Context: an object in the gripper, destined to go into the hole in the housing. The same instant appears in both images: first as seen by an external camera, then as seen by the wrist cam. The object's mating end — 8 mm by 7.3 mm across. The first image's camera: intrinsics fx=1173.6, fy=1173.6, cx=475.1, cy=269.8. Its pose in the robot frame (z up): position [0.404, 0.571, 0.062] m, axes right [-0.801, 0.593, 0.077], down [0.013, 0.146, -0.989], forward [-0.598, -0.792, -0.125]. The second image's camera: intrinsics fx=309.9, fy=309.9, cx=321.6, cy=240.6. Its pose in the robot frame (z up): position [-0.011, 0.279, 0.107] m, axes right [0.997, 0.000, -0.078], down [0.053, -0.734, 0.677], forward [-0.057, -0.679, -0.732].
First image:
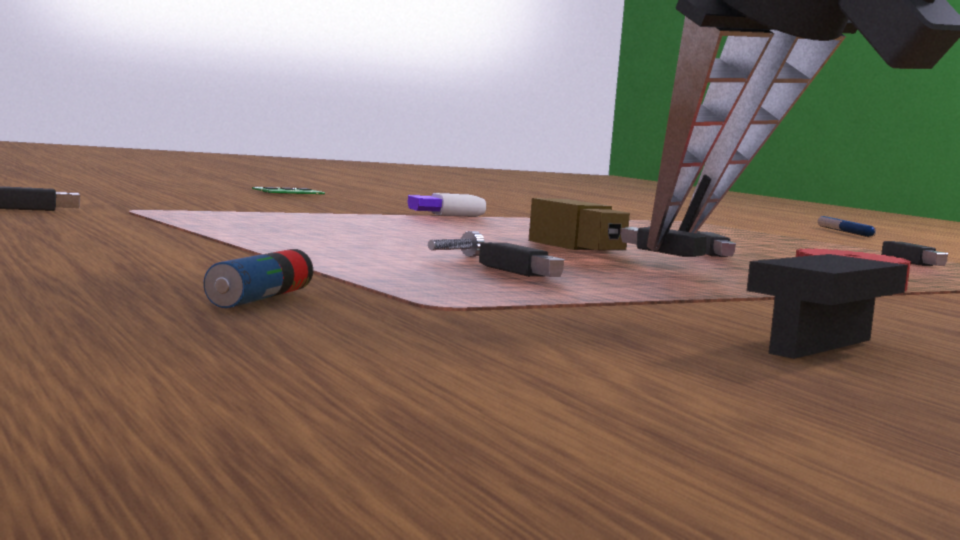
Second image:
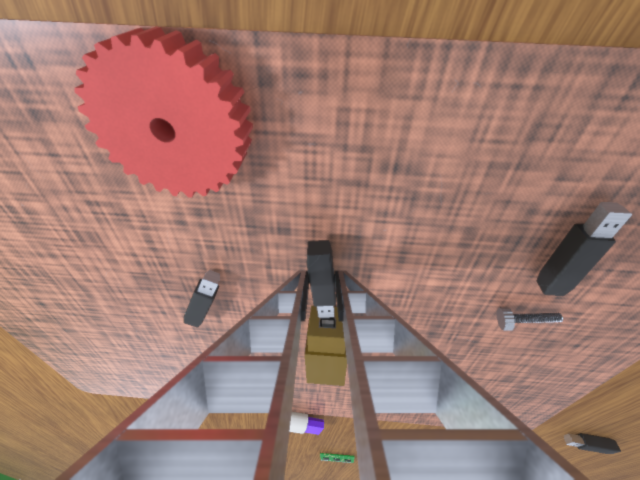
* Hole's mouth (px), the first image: (614, 231)
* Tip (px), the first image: (626, 234)
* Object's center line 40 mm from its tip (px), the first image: (687, 244)
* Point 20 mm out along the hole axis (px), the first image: (641, 236)
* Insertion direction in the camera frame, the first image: [-0.59, -0.15, 0.79]
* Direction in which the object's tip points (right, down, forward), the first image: [-0.66, -0.15, 0.74]
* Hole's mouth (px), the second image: (327, 321)
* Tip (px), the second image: (326, 311)
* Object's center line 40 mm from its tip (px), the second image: (319, 259)
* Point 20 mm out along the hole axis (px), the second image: (328, 298)
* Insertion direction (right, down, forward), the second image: [0.00, 0.73, 0.68]
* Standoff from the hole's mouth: 7.8 mm
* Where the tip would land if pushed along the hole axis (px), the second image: (326, 320)
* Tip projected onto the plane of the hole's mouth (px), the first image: (615, 232)
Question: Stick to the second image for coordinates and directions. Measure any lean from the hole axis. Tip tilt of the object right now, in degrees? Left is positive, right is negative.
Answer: -4.7°
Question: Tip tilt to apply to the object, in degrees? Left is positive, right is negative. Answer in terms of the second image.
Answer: +4.7°
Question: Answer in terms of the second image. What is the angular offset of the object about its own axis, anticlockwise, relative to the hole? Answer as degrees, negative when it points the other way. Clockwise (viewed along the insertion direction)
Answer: 4.5
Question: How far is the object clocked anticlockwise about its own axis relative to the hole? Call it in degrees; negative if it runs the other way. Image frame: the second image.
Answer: 4.5
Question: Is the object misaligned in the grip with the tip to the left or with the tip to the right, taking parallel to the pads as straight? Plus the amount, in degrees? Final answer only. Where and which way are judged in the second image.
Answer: Right, 4.7°
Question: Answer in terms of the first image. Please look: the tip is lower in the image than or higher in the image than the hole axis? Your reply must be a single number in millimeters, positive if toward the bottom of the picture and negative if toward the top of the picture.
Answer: 0.5
